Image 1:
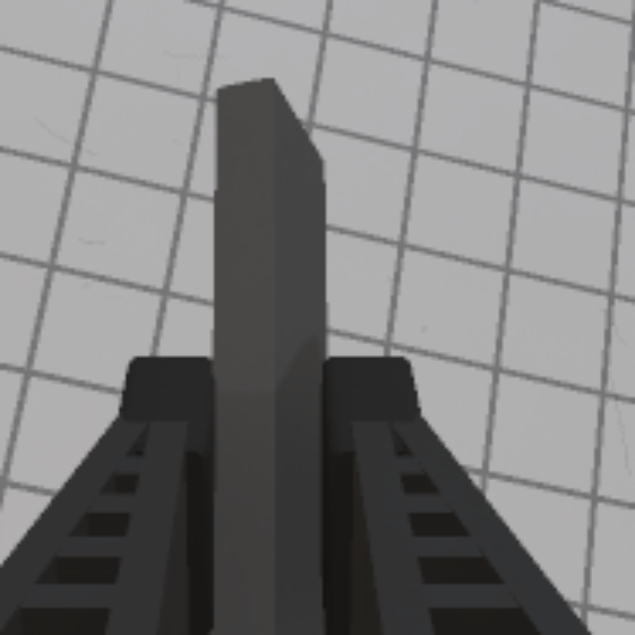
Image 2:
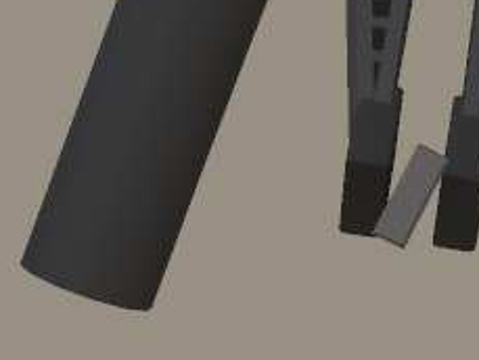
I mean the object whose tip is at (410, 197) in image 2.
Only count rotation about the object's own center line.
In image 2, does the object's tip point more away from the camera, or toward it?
Toward
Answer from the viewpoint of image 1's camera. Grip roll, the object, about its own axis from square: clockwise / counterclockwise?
Counterclockwise
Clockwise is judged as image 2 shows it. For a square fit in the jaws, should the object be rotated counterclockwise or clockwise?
Counterclockwise
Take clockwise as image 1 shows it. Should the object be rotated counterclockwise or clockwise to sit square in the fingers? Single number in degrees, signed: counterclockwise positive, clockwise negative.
-18.8
